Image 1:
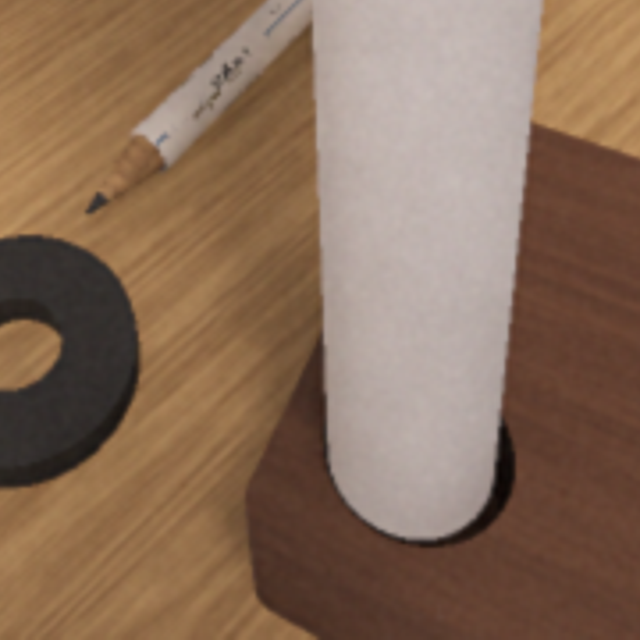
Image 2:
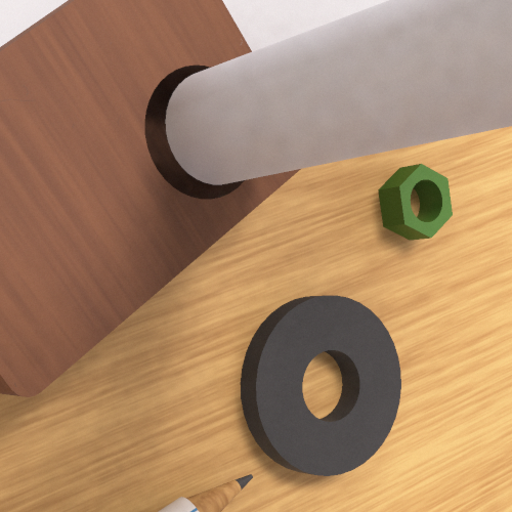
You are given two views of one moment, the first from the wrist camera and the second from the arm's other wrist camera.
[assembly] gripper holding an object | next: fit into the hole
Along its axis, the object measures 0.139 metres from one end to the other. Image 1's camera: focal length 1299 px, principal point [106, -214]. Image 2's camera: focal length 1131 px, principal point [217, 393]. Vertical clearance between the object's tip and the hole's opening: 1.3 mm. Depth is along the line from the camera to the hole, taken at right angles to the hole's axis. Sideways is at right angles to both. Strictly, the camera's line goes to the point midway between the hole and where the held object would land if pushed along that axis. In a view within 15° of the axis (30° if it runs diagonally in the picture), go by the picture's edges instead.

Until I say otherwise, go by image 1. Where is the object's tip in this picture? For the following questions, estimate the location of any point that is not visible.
[409, 454]
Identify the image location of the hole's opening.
[417, 448]
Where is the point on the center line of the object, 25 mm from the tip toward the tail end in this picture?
[413, 353]
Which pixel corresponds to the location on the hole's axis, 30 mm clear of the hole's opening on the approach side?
[422, 326]
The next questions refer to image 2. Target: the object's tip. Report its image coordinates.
[214, 128]
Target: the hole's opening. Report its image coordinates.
[203, 132]
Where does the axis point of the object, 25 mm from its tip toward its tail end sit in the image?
[285, 107]
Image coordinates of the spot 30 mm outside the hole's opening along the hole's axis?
[289, 107]
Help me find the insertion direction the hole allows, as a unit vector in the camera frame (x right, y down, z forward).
[-0.52, -0.05, 0.85]
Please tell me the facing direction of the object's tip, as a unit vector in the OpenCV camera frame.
[-0.52, -0.05, 0.85]
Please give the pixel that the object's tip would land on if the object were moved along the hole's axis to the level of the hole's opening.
[211, 129]
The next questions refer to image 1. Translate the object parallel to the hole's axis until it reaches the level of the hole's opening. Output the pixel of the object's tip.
[409, 459]
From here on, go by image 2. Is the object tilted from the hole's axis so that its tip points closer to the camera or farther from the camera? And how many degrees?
0.1° farther
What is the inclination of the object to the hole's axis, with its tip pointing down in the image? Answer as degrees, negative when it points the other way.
-0.2
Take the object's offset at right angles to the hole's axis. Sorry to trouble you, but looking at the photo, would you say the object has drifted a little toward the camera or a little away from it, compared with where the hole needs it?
away
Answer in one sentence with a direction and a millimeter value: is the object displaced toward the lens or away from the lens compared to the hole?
It is displaced 2 mm away from the lens.
